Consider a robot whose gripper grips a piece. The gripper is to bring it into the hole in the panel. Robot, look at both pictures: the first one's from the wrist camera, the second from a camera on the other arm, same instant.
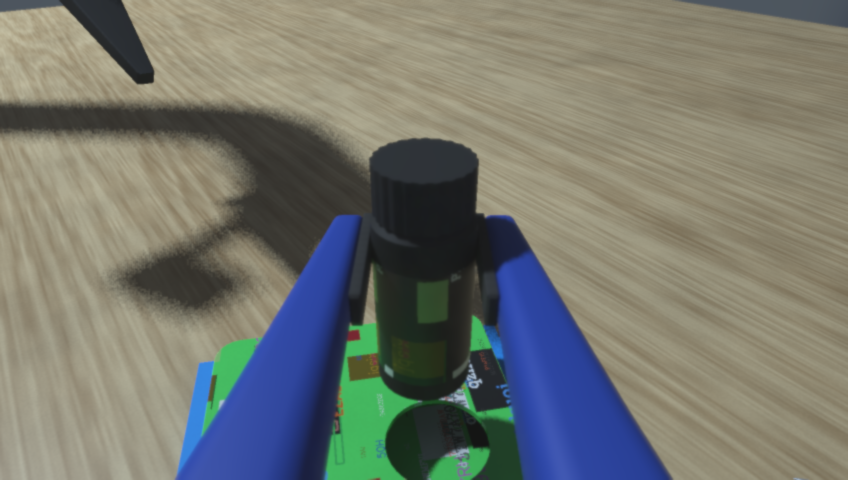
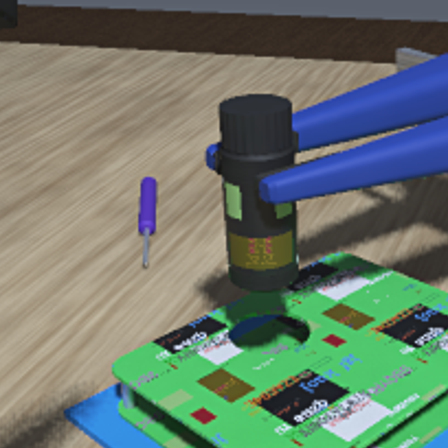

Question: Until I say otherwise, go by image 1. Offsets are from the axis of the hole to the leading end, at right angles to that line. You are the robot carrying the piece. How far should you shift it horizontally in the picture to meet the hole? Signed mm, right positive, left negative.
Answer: +3.9 mm

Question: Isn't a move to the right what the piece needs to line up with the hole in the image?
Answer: Yes

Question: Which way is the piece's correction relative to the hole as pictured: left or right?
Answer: Right

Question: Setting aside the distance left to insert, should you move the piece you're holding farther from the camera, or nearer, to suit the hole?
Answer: Nearer

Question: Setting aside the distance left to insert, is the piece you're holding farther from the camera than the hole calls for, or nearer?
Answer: Farther

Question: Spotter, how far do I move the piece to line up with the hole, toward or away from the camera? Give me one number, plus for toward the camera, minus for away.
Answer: +3.3 mm
